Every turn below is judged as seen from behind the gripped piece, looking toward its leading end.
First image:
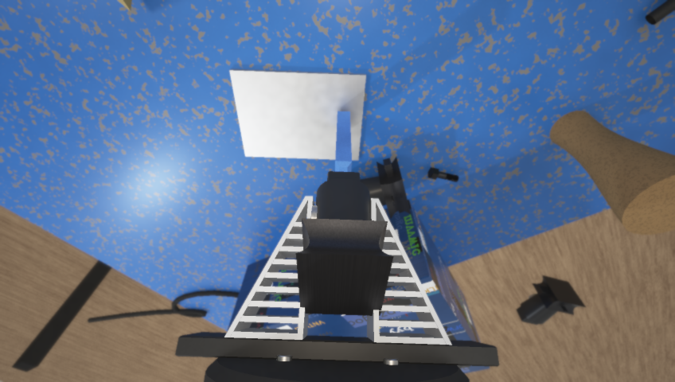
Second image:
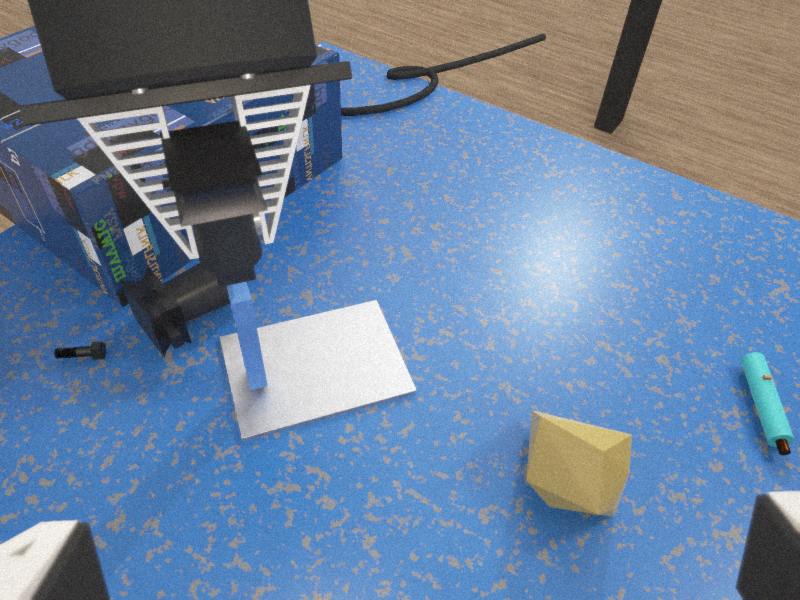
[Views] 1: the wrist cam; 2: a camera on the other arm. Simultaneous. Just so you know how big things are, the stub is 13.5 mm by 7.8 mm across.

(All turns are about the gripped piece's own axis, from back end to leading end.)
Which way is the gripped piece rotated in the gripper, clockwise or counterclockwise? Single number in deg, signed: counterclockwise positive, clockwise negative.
0
